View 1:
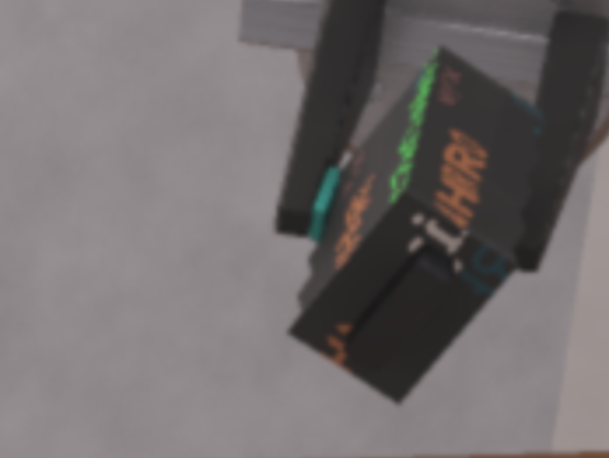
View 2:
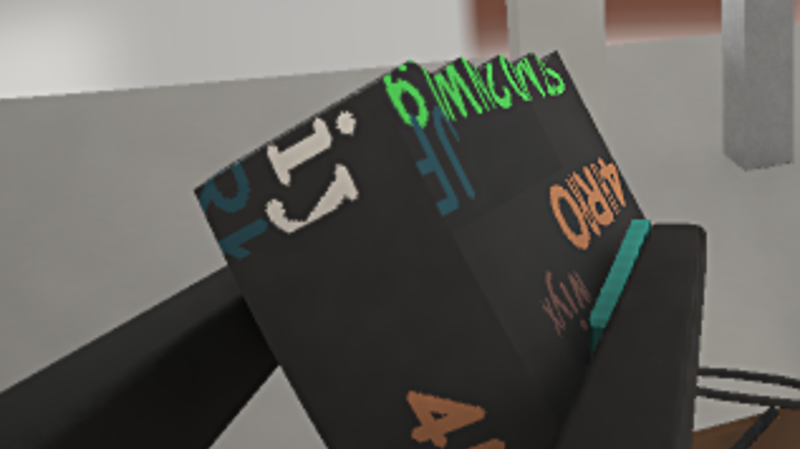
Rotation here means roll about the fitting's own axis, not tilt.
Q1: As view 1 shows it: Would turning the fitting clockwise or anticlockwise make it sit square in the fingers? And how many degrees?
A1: anticlockwise, 28 degrees

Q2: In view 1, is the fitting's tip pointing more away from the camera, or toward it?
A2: toward

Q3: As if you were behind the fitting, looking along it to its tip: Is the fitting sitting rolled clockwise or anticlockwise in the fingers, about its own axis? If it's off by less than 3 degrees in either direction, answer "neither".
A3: anticlockwise
